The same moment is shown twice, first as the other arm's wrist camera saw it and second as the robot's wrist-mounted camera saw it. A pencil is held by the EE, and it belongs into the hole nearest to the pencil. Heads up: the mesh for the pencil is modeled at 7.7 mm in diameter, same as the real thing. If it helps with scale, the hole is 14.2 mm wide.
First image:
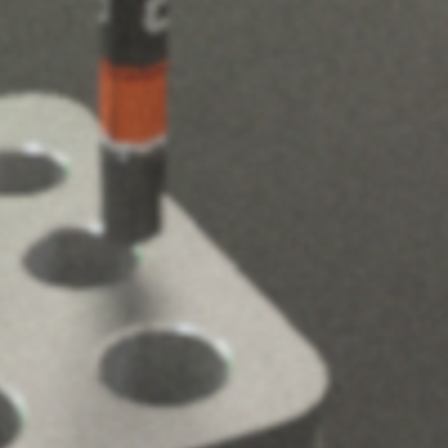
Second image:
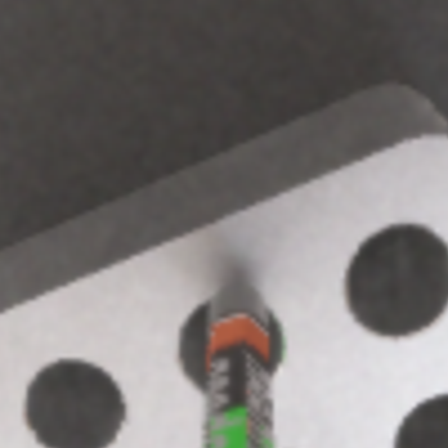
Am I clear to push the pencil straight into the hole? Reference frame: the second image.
Not yet. Shift the pencil 6.2 mm further from the camera. Then push it straight in.
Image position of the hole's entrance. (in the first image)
[80, 255]
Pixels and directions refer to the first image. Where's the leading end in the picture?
[131, 234]
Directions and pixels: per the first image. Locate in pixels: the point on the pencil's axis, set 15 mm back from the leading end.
[132, 121]
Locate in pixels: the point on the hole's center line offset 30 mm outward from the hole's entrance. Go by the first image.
[77, 25]
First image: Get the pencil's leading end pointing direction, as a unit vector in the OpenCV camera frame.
[-0.06, 0.91, 0.41]
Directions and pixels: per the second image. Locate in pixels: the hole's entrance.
[231, 349]
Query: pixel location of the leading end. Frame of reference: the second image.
[237, 311]
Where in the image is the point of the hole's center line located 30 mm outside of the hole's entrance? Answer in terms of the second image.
[229, 437]
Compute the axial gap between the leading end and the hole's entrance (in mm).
3.5
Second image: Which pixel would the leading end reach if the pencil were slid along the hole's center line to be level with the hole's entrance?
[237, 303]
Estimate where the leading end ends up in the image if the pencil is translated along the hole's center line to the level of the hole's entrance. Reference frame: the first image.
[131, 258]
